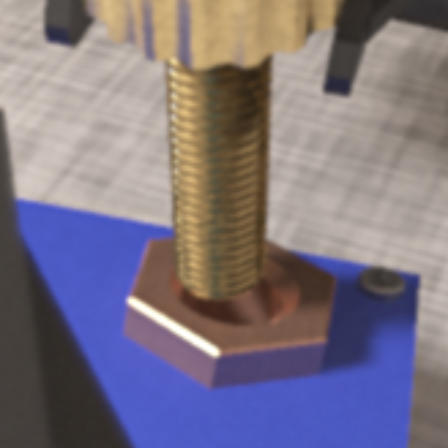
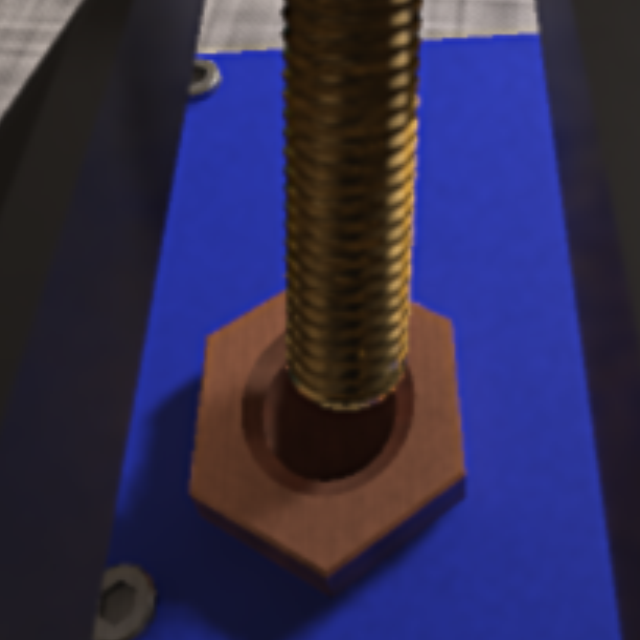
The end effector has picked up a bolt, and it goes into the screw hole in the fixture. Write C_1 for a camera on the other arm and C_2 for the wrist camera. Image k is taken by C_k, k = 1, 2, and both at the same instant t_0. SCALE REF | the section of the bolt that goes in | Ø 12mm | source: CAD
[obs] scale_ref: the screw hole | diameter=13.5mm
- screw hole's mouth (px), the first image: (234, 286)
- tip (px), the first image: (220, 265)
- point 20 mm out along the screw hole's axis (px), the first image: (257, 160)
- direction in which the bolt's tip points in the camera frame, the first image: [0.17, 0.58, 0.79]
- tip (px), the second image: (346, 361)
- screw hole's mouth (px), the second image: (328, 400)
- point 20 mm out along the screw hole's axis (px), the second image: (306, 299)
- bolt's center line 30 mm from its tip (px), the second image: (351, 94)
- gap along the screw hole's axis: 4.2 mm
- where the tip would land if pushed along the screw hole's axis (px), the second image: (350, 380)
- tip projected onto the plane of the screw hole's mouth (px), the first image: (215, 290)
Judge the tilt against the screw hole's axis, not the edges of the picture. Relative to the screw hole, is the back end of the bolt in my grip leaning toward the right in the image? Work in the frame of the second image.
Yes
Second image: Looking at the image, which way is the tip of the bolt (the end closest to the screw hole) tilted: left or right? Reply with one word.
left
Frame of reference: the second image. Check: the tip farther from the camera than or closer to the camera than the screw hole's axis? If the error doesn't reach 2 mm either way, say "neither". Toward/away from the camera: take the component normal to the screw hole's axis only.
neither
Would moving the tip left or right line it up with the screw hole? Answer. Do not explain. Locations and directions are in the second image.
left
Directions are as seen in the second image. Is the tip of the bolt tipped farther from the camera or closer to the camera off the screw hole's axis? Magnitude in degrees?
closer, 18°
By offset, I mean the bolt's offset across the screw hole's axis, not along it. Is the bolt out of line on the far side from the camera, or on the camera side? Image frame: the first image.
On the camera side, 1.6 mm.
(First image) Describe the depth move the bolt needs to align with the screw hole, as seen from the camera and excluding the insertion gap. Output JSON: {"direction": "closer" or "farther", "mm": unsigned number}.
{"direction": "farther", "mm": 1.6}
